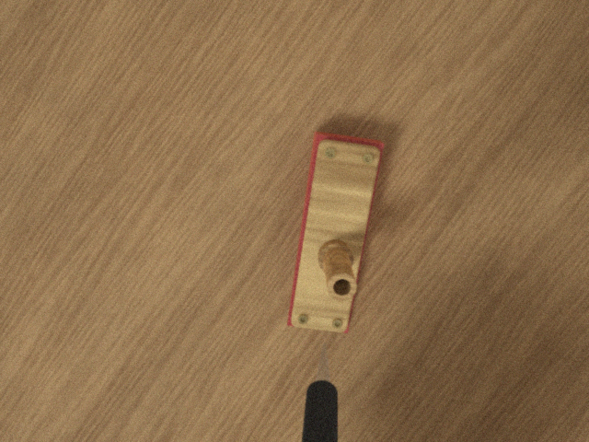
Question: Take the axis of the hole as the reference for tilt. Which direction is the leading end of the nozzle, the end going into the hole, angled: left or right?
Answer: right
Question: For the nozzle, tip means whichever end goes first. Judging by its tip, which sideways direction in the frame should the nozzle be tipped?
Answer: Left
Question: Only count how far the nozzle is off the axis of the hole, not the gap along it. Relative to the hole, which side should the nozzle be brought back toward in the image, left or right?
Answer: Right
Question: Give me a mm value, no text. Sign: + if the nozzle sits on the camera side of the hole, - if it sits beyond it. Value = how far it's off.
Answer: -10.1
